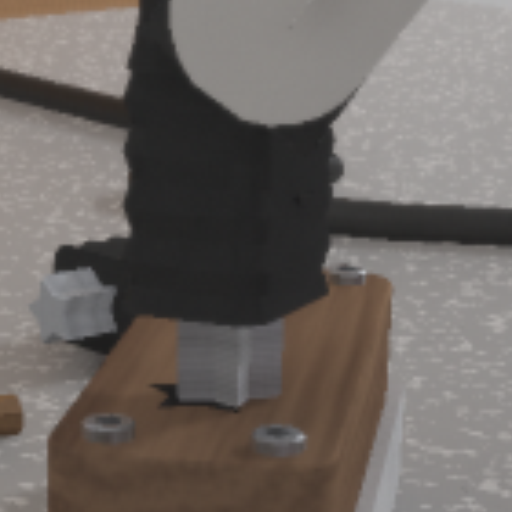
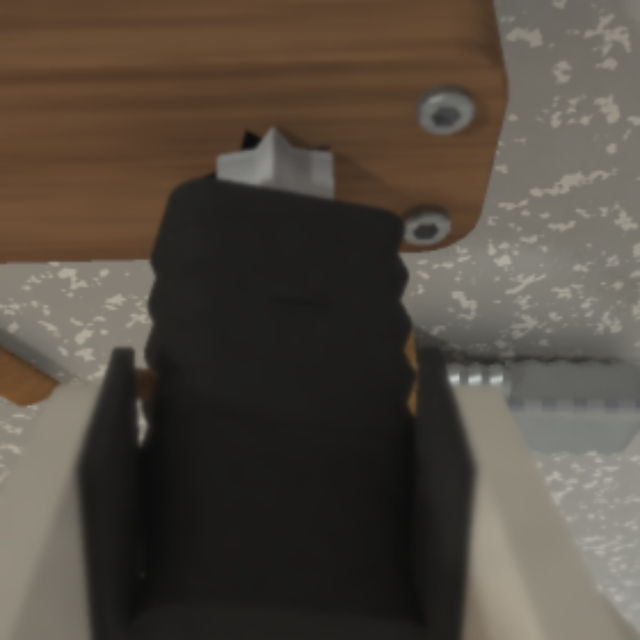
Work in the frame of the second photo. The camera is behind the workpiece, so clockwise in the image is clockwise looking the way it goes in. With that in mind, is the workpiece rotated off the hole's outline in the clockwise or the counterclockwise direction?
It's rotated off in the clockwise direction.
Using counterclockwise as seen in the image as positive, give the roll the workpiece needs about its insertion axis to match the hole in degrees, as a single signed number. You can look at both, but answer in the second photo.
16
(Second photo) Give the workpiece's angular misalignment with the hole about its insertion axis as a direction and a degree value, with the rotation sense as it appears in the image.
clockwise 16 deg
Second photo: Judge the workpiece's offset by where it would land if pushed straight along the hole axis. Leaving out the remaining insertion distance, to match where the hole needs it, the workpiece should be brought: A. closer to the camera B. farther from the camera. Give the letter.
B
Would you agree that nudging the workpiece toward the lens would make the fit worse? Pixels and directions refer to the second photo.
Yes
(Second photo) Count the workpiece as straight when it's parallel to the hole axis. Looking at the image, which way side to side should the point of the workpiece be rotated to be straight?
Left
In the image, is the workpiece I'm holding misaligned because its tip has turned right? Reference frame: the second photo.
Yes
